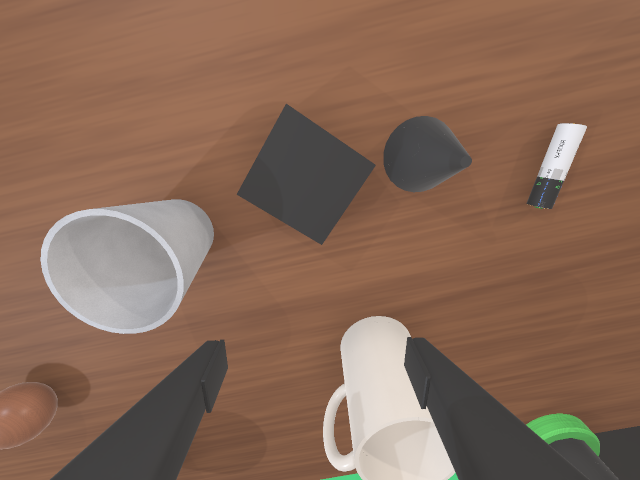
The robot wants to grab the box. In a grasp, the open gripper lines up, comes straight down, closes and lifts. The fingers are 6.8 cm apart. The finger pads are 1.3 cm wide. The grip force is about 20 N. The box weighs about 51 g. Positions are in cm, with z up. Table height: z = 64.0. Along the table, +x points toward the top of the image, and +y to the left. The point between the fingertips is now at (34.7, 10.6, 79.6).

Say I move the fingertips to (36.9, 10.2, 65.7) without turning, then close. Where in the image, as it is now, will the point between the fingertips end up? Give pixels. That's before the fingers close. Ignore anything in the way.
(320, 212)

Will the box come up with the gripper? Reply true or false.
false
